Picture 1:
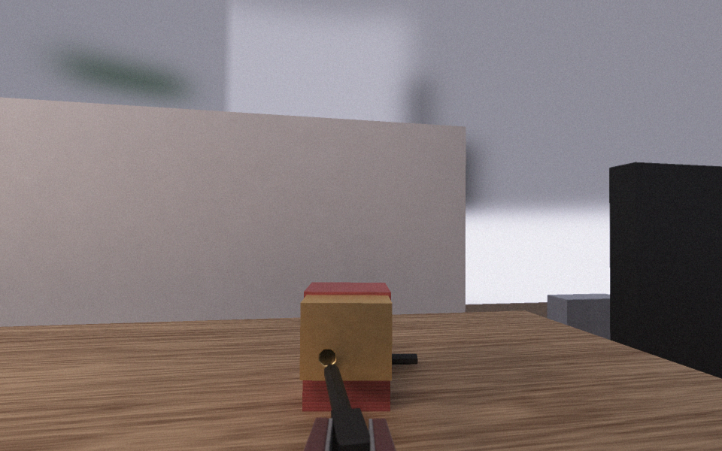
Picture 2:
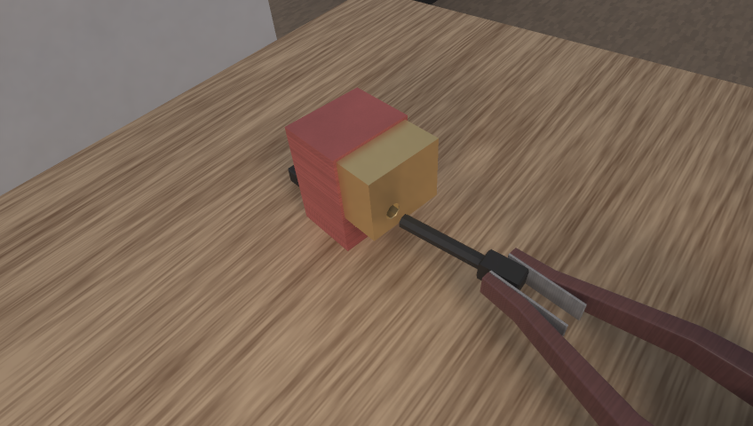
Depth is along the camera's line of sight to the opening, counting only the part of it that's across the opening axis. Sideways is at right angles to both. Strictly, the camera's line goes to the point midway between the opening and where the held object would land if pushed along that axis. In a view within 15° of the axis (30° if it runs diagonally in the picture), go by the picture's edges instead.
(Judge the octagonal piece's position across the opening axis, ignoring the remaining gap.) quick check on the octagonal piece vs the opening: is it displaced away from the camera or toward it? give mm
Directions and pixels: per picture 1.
away from the camera, 5.3 mm

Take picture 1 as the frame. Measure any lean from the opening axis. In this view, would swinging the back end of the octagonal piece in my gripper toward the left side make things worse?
No

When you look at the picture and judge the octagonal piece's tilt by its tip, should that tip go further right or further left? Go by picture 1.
The tip should go further right.

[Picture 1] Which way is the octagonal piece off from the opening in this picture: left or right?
right

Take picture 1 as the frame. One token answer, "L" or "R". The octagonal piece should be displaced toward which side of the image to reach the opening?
L

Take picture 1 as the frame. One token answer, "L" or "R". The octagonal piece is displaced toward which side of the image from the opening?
R
